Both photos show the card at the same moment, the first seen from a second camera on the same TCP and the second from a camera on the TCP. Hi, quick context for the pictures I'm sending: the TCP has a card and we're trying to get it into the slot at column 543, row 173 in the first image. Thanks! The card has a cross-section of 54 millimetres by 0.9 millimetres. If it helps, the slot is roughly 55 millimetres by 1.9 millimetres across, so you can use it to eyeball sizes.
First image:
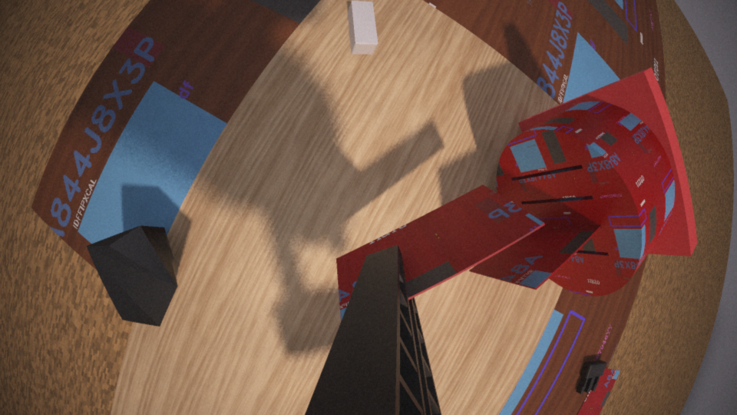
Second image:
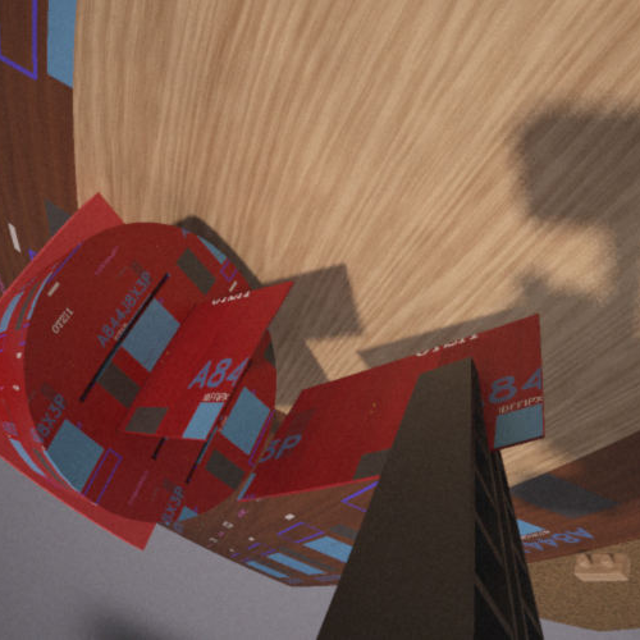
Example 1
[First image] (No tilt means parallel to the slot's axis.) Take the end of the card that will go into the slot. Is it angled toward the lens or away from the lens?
Toward the lens

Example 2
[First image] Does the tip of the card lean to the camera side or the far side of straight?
It leans to the camera side, by 14°.

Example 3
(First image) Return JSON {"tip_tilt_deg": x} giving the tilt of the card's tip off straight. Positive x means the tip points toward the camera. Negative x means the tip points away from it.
{"tip_tilt_deg": 14}

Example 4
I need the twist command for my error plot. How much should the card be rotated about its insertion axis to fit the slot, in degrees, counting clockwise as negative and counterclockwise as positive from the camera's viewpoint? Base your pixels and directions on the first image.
17°

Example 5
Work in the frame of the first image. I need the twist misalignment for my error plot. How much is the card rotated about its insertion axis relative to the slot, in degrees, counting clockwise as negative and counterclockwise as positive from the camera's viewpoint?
-17°

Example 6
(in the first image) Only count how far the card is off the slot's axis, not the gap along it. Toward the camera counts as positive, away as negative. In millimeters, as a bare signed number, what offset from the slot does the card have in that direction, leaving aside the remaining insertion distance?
7.3

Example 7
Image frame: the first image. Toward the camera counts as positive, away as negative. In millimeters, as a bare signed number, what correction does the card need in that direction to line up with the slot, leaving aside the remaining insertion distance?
-7.3
